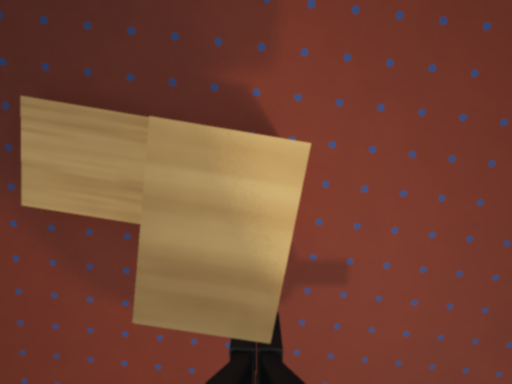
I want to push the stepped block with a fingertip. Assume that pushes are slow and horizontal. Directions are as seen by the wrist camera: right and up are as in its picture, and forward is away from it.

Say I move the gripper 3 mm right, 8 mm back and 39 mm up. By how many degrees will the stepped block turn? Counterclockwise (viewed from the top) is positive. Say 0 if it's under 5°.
14

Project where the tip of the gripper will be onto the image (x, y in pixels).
(265, 237)

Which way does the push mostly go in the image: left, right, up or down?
up

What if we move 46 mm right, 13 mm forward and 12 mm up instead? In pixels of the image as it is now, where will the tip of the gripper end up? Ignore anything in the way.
(359, 288)

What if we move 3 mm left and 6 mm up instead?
(249, 315)
